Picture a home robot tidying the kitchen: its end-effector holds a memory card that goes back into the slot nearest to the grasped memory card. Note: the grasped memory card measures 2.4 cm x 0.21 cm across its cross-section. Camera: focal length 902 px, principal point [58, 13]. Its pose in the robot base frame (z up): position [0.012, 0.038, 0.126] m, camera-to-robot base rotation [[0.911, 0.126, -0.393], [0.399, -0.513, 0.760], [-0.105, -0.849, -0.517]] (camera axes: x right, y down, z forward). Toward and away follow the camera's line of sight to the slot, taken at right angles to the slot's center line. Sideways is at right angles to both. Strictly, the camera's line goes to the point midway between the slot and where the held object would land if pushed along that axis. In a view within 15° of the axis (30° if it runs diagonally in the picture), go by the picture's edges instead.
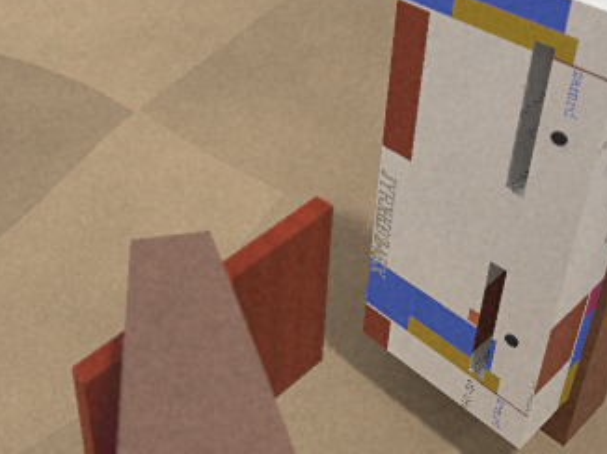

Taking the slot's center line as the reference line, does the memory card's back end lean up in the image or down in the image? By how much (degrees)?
0°

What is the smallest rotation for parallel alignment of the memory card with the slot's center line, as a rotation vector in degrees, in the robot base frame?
[0, 0, 0]

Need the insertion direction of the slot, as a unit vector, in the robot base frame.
[0.50, 0.86, 0.00]

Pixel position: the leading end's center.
[321, 281]

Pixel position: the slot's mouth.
[528, 123]

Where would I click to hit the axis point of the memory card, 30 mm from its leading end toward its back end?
[106, 445]

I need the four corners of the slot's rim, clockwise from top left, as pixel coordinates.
[534, 40], [555, 48], [523, 198], [504, 188]

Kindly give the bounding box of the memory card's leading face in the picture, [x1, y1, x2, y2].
[309, 194, 334, 359]

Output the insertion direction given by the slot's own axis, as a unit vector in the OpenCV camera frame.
[0.80, -0.38, 0.46]

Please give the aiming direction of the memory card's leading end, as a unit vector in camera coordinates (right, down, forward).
[0.80, -0.38, 0.46]

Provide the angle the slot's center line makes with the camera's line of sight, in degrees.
43°

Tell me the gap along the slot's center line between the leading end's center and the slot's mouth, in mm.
40 mm

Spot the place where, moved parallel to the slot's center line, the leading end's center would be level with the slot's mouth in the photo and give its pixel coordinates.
[528, 122]

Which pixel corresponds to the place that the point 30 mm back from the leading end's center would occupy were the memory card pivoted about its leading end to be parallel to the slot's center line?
[106, 445]
